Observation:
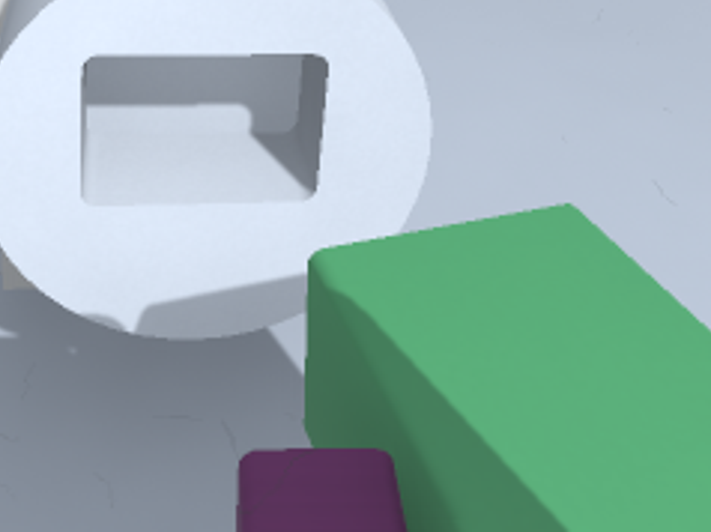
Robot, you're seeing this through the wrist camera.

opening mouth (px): (203, 131)
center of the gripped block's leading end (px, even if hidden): (439, 311)
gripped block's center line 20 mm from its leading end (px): (566, 488)
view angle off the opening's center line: 35°

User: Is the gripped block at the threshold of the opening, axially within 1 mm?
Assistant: no
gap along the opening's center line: 2.7 cm
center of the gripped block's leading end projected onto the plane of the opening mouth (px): (370, 142)

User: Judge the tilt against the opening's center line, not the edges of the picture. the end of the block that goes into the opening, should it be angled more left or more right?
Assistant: right

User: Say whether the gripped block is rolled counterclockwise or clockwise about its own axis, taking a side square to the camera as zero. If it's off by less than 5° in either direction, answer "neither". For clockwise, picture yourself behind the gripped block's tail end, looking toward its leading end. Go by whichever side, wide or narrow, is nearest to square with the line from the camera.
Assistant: clockwise

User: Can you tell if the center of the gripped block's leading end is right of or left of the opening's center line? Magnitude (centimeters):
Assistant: right, 2.0 cm

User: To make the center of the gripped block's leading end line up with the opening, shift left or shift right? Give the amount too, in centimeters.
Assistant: left, 2.0 cm

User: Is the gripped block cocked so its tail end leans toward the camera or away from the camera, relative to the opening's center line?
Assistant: toward

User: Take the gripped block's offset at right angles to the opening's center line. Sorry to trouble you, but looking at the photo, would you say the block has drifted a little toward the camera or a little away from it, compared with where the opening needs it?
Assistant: away
